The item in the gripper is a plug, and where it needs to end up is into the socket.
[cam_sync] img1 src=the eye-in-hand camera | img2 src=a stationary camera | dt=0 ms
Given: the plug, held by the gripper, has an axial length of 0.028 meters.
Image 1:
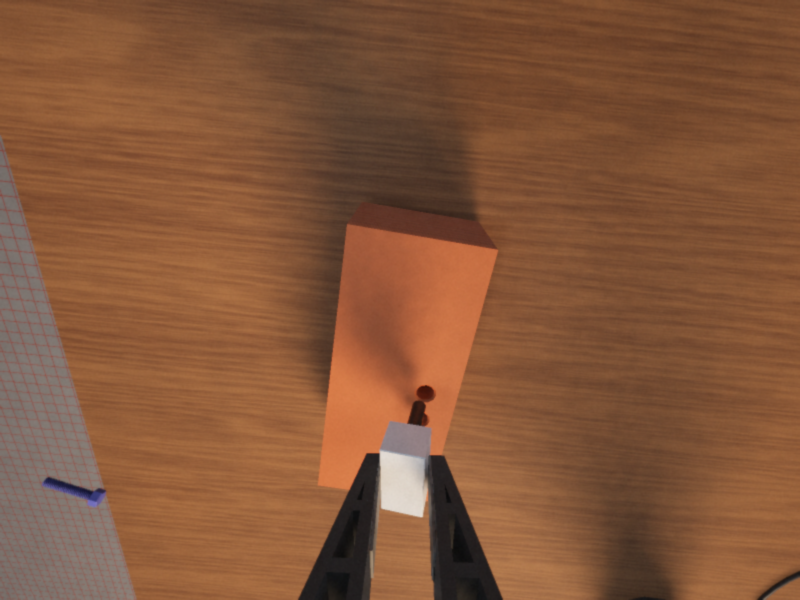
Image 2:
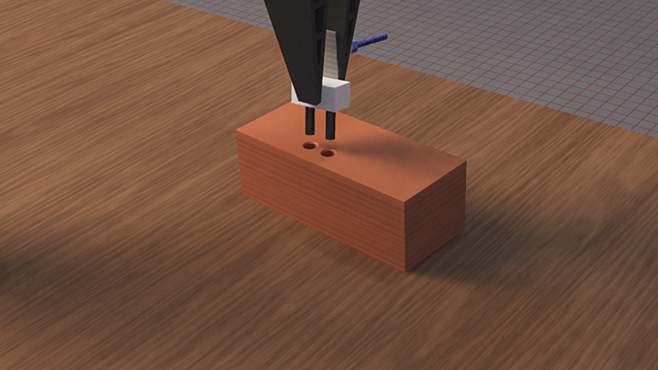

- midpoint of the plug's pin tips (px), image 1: (418, 418)
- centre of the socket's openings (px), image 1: (422, 406)
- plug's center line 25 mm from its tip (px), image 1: (403, 477)
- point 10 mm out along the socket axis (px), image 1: (422, 425)
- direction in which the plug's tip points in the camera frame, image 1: [0.22, -0.43, 0.87]
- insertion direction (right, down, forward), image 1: [0.03, -0.40, 0.92]
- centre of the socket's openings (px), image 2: (319, 149)
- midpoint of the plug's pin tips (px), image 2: (319, 136)
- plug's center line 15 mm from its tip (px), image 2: (320, 106)
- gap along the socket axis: 6 mm
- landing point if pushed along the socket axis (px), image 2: (320, 147)
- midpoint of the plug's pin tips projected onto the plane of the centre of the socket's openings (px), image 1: (418, 406)

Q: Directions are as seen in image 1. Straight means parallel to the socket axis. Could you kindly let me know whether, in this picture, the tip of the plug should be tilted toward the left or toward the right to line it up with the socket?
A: The tip should be tilted toward the left.

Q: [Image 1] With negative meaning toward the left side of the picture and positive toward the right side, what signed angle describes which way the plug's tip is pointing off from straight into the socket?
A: +11°

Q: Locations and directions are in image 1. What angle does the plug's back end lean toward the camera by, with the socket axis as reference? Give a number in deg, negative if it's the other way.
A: -2

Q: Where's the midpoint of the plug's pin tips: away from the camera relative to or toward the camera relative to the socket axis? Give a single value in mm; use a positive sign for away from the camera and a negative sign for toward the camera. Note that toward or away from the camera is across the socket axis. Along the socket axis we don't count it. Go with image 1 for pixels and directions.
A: 0

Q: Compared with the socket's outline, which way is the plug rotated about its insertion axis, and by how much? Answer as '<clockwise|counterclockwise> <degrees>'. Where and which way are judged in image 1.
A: counterclockwise 9

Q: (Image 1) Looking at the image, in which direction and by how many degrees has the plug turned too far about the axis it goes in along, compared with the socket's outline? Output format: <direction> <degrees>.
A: counterclockwise 9
